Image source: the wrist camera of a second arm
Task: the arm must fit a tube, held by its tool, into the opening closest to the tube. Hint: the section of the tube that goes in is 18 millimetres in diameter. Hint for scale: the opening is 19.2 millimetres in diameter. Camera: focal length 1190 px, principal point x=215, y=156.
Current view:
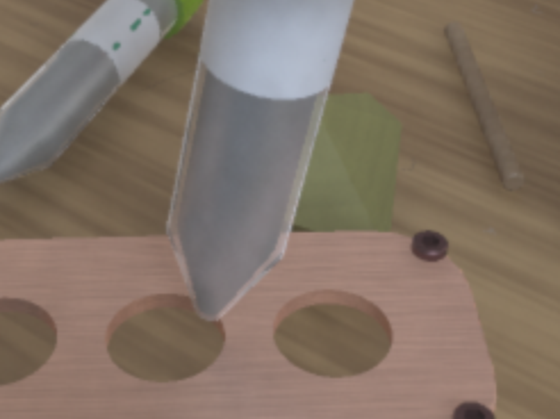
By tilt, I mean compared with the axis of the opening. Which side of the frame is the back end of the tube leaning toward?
Right
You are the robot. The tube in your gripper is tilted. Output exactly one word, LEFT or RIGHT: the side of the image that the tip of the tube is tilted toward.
LEFT
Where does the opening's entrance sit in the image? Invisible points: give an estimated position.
x=165, y=336
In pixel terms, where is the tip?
x=209, y=310
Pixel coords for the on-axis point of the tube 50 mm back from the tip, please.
x=270, y=45
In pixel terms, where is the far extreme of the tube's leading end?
x=208, y=300
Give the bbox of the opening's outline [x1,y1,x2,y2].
[105, 293, 224, 382]
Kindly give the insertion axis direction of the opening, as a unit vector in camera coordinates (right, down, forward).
[0.01, 0.78, 0.62]
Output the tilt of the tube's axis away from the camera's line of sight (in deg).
45°
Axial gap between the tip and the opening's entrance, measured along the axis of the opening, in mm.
5.3 mm
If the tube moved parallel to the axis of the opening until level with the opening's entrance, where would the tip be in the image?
x=209, y=333
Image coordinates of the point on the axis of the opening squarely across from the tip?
x=164, y=312
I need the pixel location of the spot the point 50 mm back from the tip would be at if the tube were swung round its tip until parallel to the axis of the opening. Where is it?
x=205, y=41
